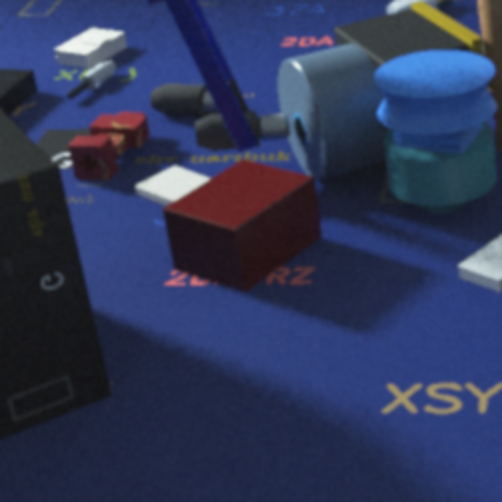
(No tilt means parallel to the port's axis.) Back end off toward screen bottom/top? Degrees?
Toward screen top, 10°

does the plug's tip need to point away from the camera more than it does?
yes

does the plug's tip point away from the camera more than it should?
no

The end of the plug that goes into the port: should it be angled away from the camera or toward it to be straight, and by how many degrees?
Away from the camera, 17°

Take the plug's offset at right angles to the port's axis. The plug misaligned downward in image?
No

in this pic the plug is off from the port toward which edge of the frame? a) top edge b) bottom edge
a
